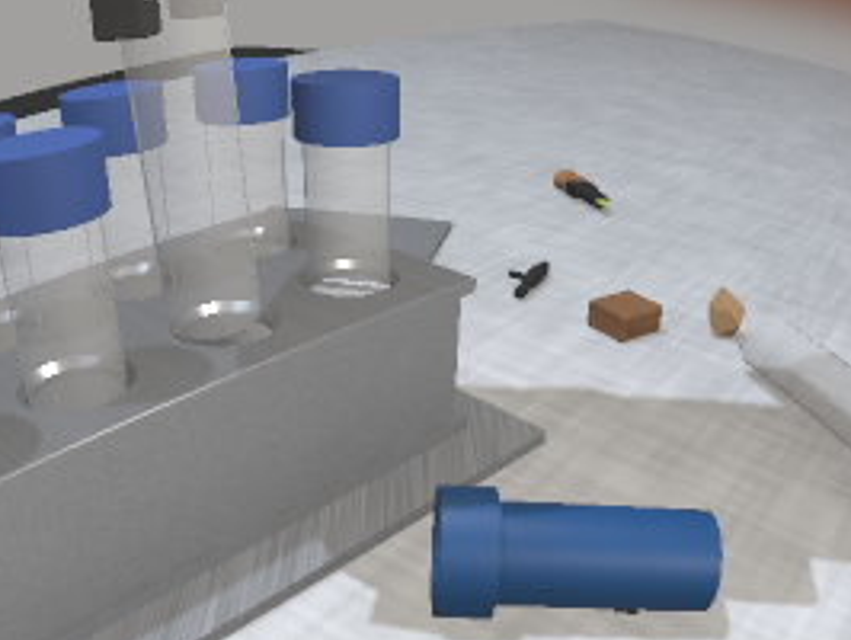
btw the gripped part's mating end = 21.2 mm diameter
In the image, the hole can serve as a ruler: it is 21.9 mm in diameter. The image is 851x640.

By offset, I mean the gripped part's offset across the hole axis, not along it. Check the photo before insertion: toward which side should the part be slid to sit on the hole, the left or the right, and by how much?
The right, 2.4 mm
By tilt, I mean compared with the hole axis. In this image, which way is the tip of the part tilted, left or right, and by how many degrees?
Right, 2.5 degrees
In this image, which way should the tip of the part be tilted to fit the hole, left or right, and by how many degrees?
Left, 2.5 degrees
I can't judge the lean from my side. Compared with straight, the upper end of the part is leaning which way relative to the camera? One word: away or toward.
toward
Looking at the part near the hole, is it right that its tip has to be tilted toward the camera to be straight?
Yes
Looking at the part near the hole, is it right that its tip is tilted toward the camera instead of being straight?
No
